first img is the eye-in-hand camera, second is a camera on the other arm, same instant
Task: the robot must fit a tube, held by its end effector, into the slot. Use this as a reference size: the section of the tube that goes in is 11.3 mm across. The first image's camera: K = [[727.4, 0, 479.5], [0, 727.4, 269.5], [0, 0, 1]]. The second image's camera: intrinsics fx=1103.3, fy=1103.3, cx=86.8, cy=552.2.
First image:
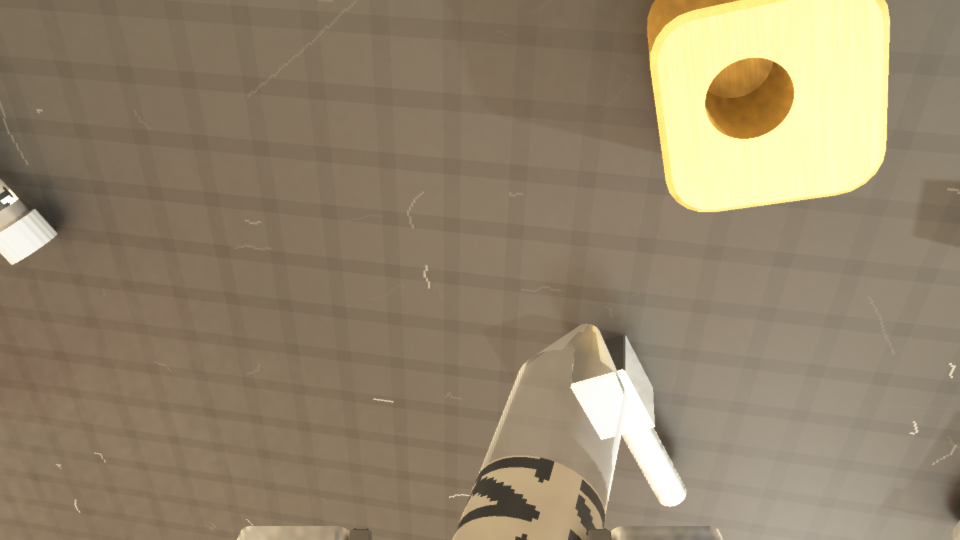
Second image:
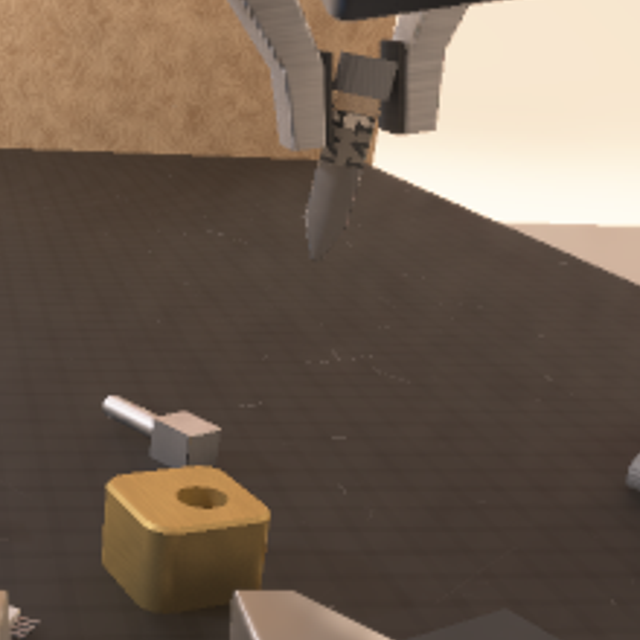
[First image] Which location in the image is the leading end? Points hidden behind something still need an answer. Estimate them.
(588, 333)

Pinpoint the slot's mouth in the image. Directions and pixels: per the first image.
(749, 99)

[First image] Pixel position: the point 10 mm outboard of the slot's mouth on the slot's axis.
(757, 120)

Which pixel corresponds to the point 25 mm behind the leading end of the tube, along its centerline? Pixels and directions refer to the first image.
(536, 511)

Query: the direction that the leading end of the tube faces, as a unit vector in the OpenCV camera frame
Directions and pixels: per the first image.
[0.29, -0.53, 0.80]

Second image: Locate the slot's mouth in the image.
(202, 497)

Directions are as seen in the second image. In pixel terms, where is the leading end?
(315, 259)

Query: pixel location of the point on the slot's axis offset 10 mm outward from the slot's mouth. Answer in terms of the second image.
(205, 464)

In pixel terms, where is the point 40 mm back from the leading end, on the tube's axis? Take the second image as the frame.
(358, 97)

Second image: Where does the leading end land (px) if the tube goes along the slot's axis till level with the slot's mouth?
(283, 489)

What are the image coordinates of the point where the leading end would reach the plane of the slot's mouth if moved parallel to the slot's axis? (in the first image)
(603, 116)

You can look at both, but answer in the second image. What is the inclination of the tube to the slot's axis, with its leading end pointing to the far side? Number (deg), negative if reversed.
-2

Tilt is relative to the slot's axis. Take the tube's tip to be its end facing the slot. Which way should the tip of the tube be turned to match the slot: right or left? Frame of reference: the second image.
Right

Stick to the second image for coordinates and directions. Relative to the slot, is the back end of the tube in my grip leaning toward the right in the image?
Yes

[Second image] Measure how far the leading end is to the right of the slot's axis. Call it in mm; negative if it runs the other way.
22.5

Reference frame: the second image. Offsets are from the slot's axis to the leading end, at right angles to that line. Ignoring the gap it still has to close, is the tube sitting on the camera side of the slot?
No
